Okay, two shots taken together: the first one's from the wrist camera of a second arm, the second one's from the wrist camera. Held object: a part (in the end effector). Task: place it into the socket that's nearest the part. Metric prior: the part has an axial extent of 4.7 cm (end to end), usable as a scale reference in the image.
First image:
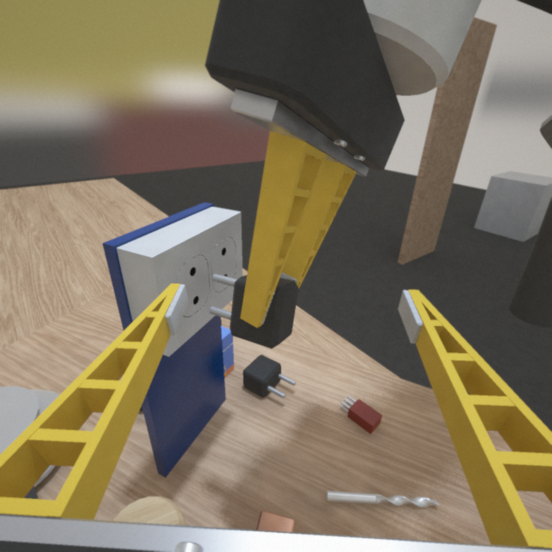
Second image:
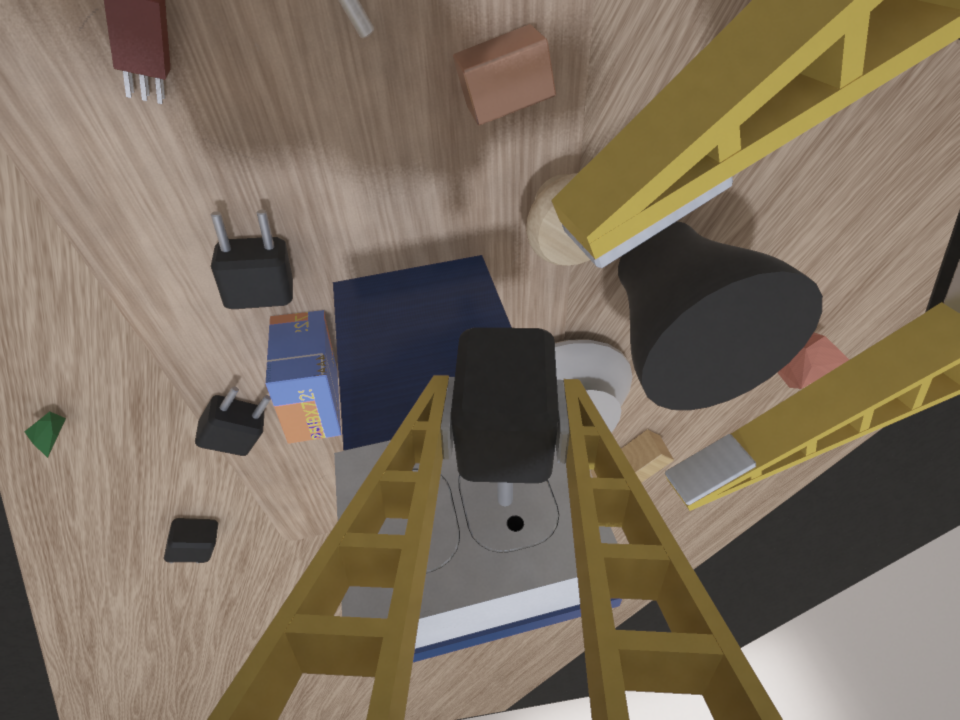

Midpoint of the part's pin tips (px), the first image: [212, 293]
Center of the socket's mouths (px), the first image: [194, 286]
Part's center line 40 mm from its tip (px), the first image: [276, 312]
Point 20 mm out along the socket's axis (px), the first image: [223, 294]
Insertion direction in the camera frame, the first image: [-0.90, -0.23, 0.37]
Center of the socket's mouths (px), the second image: [507, 496]
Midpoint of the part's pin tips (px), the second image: [505, 471]
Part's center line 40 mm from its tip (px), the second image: [505, 385]
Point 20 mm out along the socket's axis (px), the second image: [505, 461]
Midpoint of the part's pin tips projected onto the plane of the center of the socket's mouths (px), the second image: [506, 492]
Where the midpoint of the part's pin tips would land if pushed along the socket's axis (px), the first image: [194, 288]
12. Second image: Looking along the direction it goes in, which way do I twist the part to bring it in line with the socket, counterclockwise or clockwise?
Twist it 16° counterclockwise.
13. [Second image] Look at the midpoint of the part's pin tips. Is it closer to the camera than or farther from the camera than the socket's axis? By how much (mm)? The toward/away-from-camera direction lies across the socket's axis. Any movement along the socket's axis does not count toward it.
Farther, 1.4 mm
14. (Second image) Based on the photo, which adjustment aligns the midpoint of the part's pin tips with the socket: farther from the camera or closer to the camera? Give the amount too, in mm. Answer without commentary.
Closer, 1.4 mm
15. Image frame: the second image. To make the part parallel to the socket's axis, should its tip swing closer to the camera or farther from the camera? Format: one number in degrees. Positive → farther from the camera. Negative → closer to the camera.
-1
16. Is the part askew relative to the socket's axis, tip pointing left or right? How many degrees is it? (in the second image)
Left, 1 degree
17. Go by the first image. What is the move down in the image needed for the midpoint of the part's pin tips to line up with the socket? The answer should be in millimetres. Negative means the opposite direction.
-1.2
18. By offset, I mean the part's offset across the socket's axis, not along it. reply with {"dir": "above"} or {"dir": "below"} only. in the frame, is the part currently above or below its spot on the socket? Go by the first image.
{"dir": "below"}
